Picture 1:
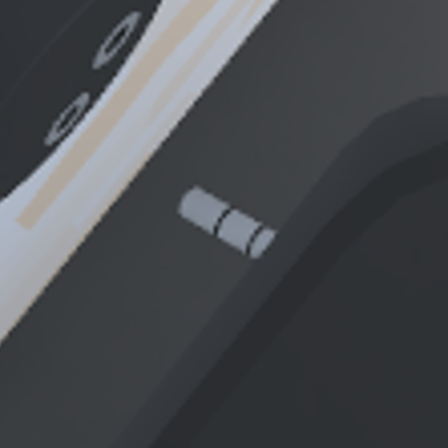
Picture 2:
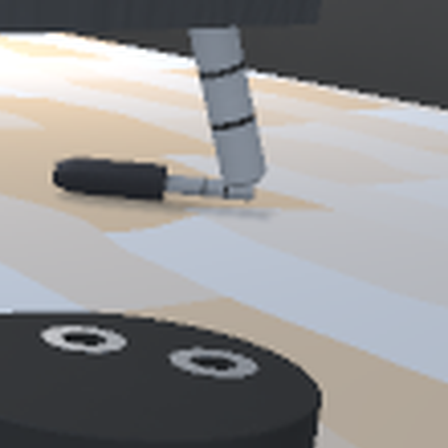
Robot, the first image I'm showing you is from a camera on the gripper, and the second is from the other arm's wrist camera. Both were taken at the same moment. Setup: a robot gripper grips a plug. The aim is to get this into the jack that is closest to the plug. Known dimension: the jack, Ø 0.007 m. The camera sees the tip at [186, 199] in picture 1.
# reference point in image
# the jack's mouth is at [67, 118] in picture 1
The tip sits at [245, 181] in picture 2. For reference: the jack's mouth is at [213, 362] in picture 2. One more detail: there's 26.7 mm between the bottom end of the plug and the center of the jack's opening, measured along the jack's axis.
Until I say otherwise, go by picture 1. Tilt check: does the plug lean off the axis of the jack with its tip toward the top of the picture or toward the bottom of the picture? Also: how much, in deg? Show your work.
Tip at [186, 199]
10 mm back along its center line: [227, 223]
If it were straight, that would be at [227, 229]
The difference has a component of 5.1 px toward the top of the picture
At about 5.04 px/mm, that's 5.1 / 5.04 = 1.0 mm
Its tail end leans asin(1.0 / 10) = 6° that way, so its tip points toward the bottom of the picture
Answer: Down, 6°

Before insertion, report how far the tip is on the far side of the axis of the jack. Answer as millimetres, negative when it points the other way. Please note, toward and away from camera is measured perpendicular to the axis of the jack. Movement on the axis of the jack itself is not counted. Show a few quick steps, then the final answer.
Picture 1: tip at [186, 199], jack at [67, 118]
Picture 2: tip at [245, 181], jack at [213, 362]
Let g be the gap along the axis, d the offset away from picture 1's camera, and s the offset downward in picture 1
s ≈ -0.9 mm
In picture 1 it looks 26.8 mm out along the axis: 0.98 g + 0.18 d = 26.8
In picture 2 it looks 1.2 mm across the axis (right is positive): 0.72 d + 0.7 s = 1.2
Solving: g = 26.9 mm, d = 2.5 mm
Answer: +2.5

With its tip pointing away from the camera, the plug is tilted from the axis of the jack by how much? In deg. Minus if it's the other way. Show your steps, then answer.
If it were straight, the plug would be seen about 88° from end-on
It's seen about 68° from end-on
Its tail end leans 88 - 68 = 20° nearer to the camera, so its tip points further from the camera
Answer: +20
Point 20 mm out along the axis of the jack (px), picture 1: [154, 182]
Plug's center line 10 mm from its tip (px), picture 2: [231, 115]
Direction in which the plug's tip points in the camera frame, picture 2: [0.29, 0.88, 0.38]
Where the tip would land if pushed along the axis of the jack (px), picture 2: [222, 359]
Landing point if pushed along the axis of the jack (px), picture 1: [72, 116]

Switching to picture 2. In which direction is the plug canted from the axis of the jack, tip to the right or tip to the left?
Right

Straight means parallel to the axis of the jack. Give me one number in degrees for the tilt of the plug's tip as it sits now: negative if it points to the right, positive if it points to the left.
-18°

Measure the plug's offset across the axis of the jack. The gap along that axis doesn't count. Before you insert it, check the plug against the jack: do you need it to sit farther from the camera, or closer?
Closer
